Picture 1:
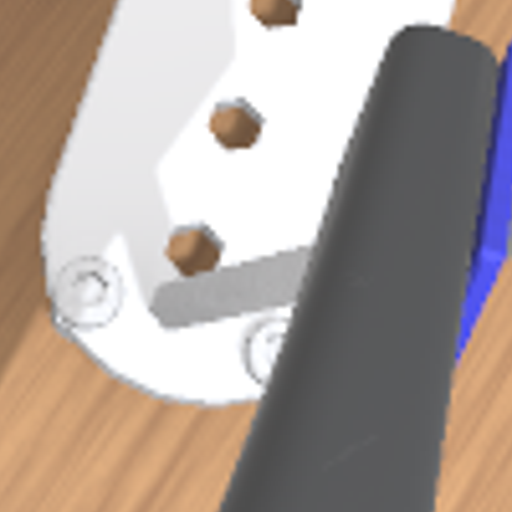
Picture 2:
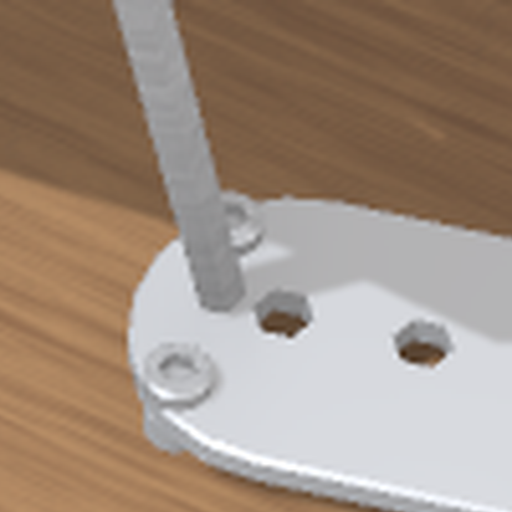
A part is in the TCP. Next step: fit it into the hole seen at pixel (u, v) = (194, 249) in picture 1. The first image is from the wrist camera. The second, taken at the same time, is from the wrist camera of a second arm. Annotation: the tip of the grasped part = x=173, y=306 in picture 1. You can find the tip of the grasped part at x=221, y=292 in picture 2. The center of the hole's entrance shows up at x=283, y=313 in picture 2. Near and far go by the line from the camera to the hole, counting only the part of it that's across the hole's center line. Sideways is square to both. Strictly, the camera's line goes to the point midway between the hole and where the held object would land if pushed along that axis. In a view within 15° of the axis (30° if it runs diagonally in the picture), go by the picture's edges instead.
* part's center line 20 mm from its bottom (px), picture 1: x=252, y=286
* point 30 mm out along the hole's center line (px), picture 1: x=251, y=127
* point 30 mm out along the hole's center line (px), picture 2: x=304, y=21
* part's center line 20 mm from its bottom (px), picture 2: x=181, y=145
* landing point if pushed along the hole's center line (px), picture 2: x=220, y=297
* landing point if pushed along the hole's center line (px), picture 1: x=172, y=308

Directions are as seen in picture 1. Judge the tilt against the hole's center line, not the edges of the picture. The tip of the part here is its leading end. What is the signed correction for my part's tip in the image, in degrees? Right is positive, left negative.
13°

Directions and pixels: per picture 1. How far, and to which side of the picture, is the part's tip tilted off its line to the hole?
13° to the left

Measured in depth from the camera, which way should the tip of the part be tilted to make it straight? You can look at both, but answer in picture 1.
Toward the camera

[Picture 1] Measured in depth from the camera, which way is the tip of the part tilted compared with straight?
Away from the camera

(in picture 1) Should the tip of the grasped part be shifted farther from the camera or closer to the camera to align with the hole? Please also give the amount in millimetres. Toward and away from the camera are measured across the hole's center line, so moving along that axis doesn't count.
5.0 mm farther

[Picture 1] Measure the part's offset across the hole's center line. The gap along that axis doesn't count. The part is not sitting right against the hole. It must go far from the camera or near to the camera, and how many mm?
Far from the camera, by 5.0 mm.

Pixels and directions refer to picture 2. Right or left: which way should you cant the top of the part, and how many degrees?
Right, 10 degrees
